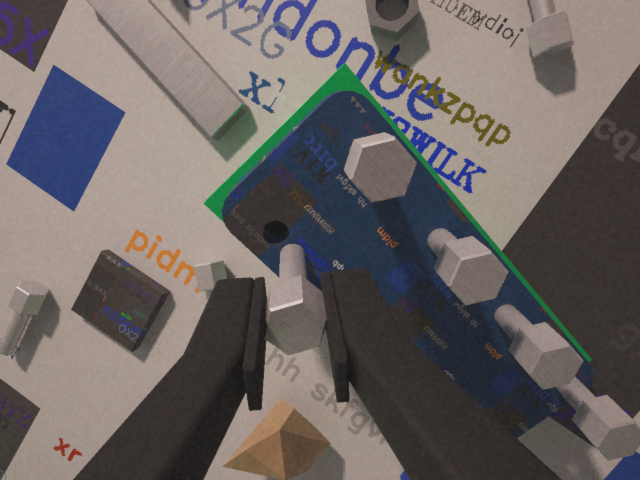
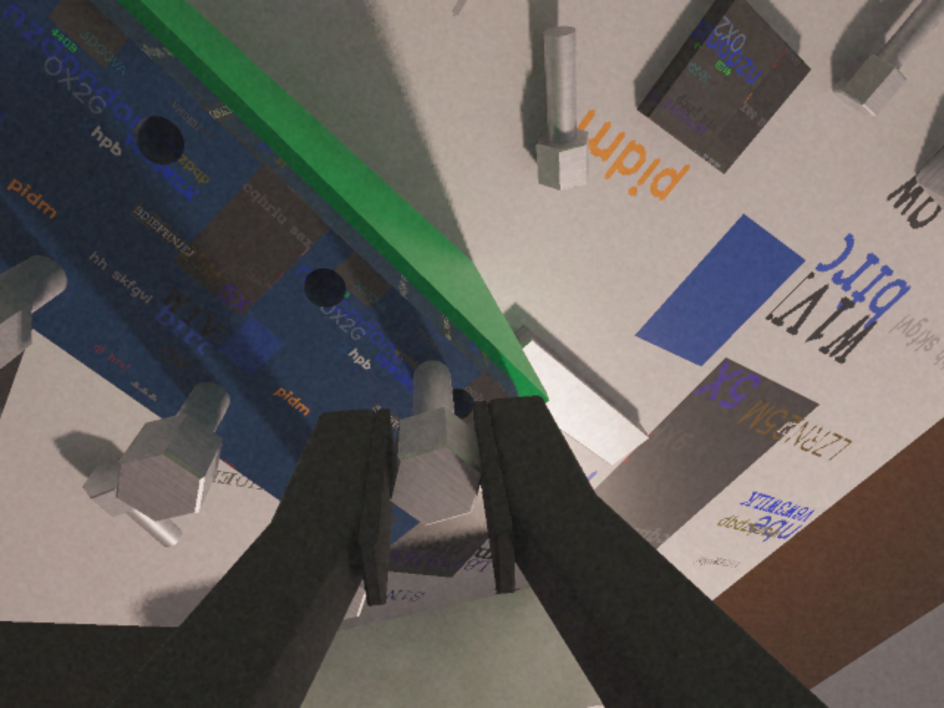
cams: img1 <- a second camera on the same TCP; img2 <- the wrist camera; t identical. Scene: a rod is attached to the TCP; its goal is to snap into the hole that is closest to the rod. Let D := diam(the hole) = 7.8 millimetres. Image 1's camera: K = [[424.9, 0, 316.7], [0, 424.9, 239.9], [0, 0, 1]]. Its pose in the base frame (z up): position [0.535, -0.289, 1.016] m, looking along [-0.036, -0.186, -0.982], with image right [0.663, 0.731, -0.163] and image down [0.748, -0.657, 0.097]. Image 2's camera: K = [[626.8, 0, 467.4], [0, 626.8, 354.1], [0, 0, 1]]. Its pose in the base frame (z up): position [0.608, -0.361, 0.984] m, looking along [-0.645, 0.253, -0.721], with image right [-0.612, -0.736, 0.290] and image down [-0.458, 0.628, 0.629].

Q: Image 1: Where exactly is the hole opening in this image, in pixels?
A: (275,233)
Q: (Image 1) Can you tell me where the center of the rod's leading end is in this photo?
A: (292,255)
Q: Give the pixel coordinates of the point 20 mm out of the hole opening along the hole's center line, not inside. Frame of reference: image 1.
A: (273,258)
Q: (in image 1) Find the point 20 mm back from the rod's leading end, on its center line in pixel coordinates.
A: (293,288)
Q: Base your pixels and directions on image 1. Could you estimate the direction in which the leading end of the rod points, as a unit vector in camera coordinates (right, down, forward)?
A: [-0.07, -0.39, 0.92]
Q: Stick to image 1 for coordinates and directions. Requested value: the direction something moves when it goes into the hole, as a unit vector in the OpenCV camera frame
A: [-0.06, -0.33, 0.94]
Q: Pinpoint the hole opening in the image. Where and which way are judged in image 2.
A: (455,404)
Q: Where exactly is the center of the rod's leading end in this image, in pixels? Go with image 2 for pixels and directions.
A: (432,377)
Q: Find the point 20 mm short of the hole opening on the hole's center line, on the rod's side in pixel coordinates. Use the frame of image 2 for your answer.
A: (462,462)
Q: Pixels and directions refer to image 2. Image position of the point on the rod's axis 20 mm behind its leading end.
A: (433,426)
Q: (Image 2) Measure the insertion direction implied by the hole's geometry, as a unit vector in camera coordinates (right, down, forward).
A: [-0.08, -0.45, 0.89]
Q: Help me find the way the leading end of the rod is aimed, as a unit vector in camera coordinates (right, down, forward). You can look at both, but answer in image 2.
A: [-0.07, -0.39, 0.92]
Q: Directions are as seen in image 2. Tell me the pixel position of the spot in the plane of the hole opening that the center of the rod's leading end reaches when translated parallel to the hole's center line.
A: (432,376)
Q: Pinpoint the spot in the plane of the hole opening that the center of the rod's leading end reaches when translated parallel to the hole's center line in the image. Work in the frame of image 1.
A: (292,254)
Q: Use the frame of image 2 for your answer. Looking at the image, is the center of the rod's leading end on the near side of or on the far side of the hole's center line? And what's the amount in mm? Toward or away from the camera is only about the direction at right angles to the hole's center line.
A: 7.2 mm to the near side
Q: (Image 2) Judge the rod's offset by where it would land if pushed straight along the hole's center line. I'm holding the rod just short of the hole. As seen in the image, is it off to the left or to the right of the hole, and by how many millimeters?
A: To the left, 4.3 mm
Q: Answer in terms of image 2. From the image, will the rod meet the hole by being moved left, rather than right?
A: No
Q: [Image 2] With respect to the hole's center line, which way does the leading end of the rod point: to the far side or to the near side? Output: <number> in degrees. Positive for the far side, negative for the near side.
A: +4
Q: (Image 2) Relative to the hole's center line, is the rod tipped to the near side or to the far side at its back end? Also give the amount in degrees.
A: 4° to the near side
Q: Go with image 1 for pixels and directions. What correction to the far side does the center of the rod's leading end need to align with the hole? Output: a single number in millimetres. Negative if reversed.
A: -6.5
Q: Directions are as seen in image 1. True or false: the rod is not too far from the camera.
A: False
